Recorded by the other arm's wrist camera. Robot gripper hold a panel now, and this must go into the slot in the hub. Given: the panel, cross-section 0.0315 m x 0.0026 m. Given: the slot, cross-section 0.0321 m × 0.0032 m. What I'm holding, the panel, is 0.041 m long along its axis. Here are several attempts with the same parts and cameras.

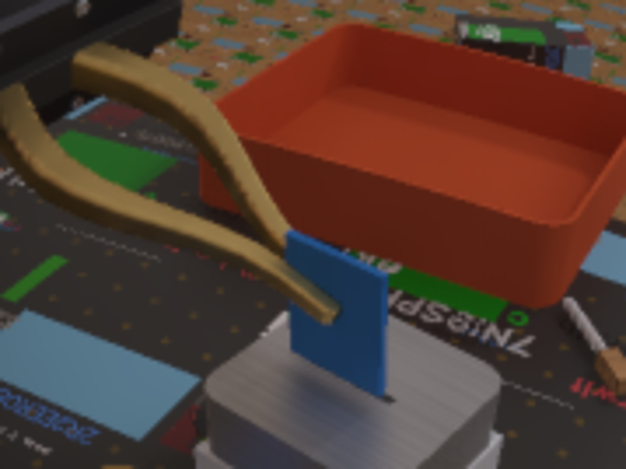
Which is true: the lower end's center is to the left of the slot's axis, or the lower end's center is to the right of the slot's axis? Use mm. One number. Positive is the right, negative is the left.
-3.0

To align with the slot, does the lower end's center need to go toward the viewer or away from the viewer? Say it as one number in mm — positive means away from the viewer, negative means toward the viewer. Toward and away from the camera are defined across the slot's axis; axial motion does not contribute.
1.3

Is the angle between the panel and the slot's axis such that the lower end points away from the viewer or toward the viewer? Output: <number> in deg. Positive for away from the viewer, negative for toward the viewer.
3

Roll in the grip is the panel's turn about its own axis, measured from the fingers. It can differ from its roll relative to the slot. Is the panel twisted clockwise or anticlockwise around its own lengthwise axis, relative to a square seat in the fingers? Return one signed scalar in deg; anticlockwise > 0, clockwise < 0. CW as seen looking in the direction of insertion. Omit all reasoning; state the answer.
0

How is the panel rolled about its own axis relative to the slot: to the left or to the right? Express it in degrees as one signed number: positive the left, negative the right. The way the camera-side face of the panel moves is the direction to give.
0
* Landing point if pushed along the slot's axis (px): [336, 379]
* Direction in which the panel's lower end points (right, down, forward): [0.01, 0.67, 0.74]

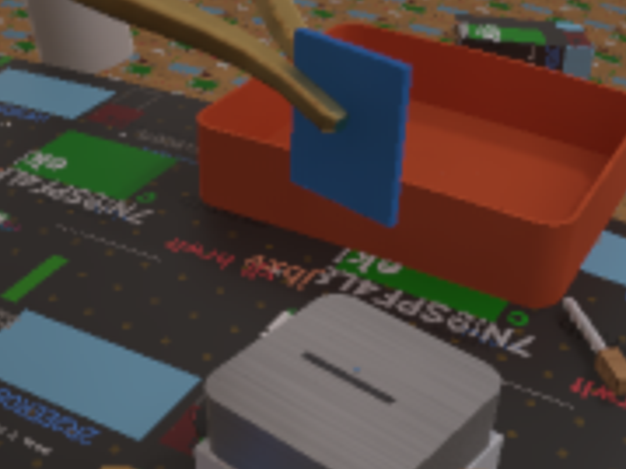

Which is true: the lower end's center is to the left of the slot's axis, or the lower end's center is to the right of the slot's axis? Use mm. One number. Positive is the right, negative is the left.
-3.9

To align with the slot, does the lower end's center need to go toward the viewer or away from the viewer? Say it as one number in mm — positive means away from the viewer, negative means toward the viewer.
3.9

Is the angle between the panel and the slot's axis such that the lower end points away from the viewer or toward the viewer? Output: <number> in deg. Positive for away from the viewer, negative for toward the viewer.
0

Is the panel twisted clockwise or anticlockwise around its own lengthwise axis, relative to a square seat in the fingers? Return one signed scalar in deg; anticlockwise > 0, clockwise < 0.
6

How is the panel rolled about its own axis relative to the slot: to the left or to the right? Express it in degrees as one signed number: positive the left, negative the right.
2
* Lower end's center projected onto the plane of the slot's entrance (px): [332, 385]
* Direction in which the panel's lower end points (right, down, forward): [-0.05, 0.70, 0.71]

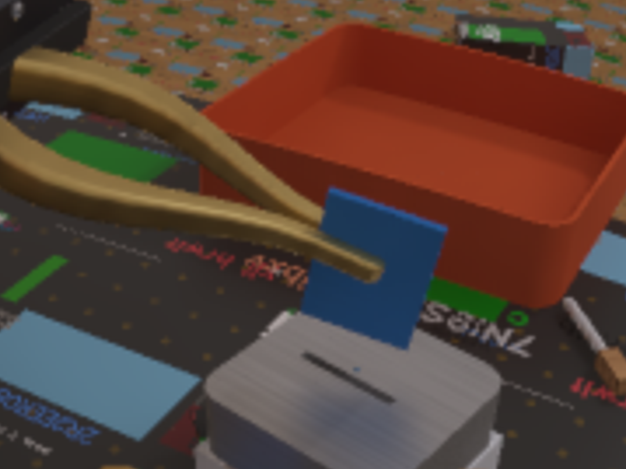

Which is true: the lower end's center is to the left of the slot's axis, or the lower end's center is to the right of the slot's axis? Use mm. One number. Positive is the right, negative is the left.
1.2

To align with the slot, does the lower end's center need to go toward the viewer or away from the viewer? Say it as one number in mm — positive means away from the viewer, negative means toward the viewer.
-6.0

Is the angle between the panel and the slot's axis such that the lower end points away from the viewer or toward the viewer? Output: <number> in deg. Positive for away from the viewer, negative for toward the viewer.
2

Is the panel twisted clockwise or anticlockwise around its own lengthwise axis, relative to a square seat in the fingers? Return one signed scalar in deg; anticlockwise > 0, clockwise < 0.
0

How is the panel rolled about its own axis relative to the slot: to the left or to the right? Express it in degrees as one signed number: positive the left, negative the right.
-22
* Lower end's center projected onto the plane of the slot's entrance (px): [352, 364]
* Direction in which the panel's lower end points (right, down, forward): [-0.20, 0.66, 0.73]

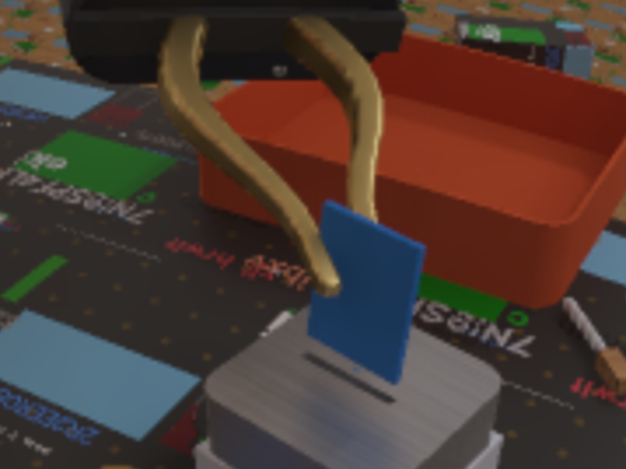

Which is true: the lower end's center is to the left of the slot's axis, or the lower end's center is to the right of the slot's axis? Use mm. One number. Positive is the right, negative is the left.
1.0

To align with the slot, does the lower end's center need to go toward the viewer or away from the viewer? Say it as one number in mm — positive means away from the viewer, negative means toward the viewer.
2.9

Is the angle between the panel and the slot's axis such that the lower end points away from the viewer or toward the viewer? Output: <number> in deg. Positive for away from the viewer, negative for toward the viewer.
-6

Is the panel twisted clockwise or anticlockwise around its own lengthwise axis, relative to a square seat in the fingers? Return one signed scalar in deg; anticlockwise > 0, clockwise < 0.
28

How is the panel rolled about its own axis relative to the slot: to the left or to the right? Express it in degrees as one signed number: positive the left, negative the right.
3
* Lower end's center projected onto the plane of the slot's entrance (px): [350, 384]
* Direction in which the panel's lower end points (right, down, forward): [-0.12, 0.77, 0.62]

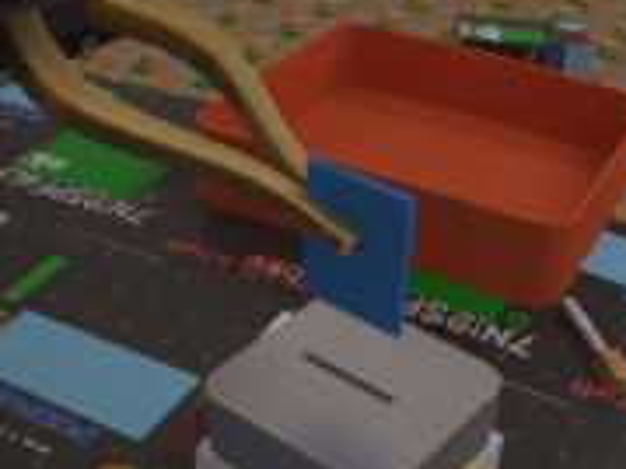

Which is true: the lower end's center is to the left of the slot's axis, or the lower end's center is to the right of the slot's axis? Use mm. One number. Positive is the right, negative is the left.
0.0

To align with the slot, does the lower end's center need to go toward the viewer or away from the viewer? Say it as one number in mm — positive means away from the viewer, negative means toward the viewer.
0.0

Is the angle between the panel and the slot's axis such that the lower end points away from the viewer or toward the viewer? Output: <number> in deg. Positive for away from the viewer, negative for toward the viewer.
0

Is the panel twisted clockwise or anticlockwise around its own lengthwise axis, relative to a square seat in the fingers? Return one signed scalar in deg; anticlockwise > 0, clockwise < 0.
0

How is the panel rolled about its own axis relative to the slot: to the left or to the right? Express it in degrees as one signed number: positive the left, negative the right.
0
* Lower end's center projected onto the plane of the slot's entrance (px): [347, 377]
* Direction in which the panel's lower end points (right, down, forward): [-0.04, 0.71, 0.70]
